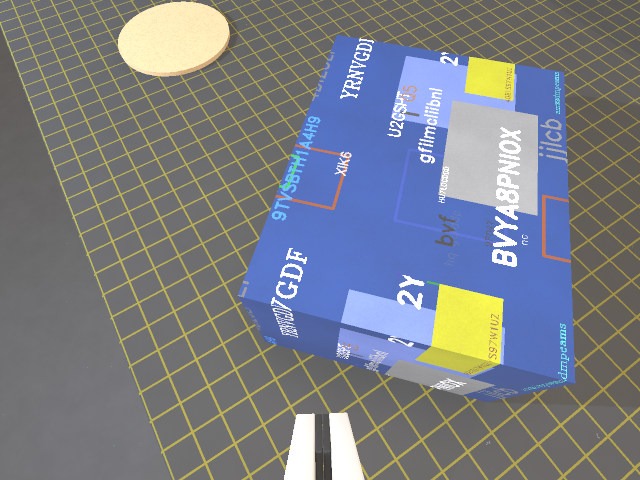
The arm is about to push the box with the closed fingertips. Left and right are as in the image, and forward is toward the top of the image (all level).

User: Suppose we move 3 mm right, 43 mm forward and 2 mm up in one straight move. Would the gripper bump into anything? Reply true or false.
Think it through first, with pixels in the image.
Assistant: Path of the gripper's tip: (322, 426) to (329, 308)
Height above the table: 79 mm to 81 mm
After 32 mm, a finger hits the box at (349, 325).
Answer: true

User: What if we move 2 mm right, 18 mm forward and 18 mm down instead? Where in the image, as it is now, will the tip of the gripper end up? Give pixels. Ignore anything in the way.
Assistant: (326, 379)

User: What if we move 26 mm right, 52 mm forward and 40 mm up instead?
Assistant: (399, 249)

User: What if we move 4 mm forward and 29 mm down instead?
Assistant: (322, 417)

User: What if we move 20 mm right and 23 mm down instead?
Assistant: (369, 427)
